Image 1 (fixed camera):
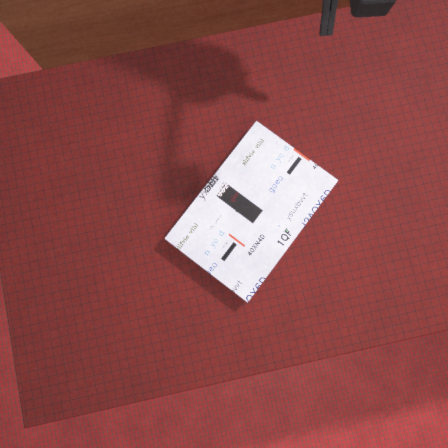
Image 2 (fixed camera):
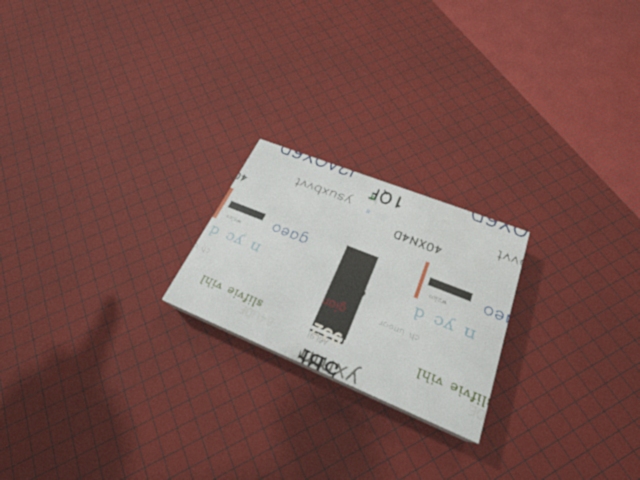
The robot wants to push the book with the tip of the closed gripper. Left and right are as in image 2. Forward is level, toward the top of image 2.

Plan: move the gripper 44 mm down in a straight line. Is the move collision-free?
Yes
